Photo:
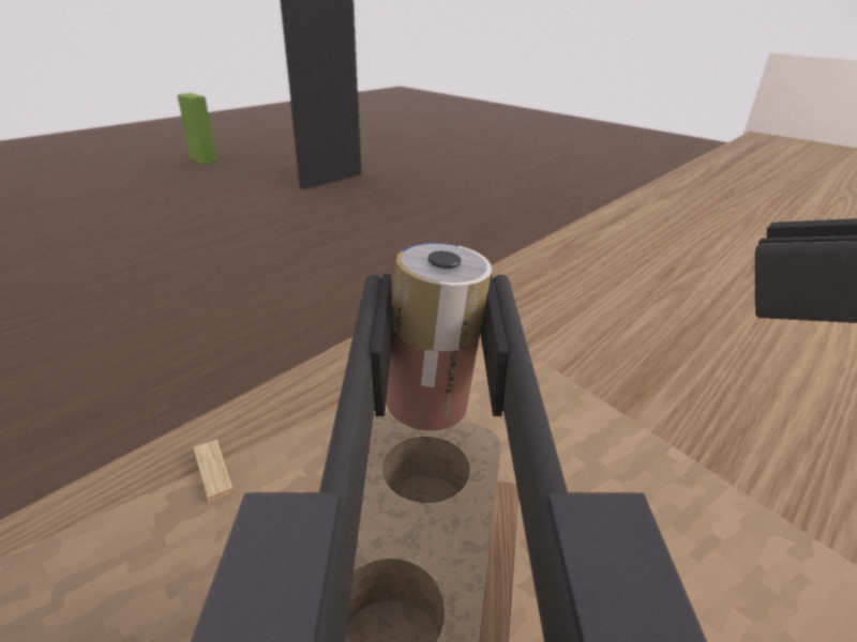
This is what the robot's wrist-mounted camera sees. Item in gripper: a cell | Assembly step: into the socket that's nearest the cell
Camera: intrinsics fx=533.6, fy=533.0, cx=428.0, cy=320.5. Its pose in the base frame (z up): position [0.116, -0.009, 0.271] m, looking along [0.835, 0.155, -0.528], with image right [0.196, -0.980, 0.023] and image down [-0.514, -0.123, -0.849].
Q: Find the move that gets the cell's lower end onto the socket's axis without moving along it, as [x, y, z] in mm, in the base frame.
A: [-12.7, -2.8, 0.0]

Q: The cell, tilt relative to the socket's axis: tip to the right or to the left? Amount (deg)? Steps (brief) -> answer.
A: Tip at [426, 403]
50 mm back along its center line: [444, 261]
If it were straight, that would be at [430, 261]
The difference has a component of 13.7 px to the right
At about 3.69 px/mm, that's 13.7 / 3.69 = 3.7 mm
Its top leans asin(3.7 / 50) = 4° that way, so its tip points to the left
Answer: left, 4°

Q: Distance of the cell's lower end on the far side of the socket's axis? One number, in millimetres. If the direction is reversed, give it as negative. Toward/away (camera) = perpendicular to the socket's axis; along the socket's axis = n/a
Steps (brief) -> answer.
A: Tip at [426, 403], socket at [426, 467]
Gap along the axis ≈ 15.1 mm
Pushed straight in, it lands at [425, 437]
Its miss has a component of 29.5 px further from the camera
Scale that way ≈ 2.27 px/mm
Offset = 29.5 / 2.27 = 13.0 mm
Answer: 13.0

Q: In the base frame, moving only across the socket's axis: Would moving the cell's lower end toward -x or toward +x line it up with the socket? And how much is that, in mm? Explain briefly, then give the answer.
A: Move to the right ≈ 0.5 mm, along [0.18, -0.98, 0.00]
Move further from the camera ≈ -13.0 mm, along [0.98, 0.18, 0.00]
x: 0.5 × 0.18 + -13.0 × 0.98 = -12.6 mm
Answer: -x, 12.6 mm
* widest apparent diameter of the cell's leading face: 81 px
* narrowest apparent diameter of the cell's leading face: 53 px
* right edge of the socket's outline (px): [469, 468]
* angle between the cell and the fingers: 91°
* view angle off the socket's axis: 43°
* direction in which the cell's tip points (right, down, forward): [-0.10, 0.85, 0.52]
